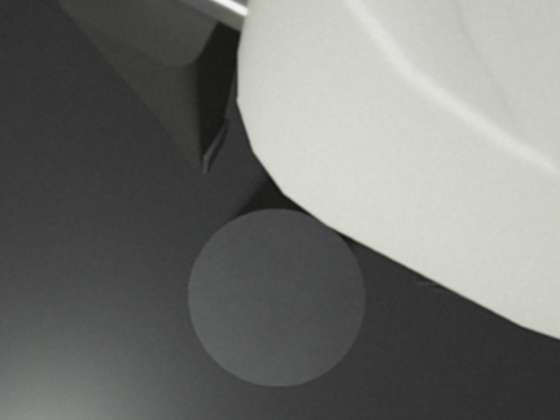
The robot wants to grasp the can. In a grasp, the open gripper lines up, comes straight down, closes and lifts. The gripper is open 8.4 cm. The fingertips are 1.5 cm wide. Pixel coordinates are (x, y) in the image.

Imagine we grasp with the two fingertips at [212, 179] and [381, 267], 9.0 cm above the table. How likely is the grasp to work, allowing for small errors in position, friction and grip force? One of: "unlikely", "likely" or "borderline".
unlikely
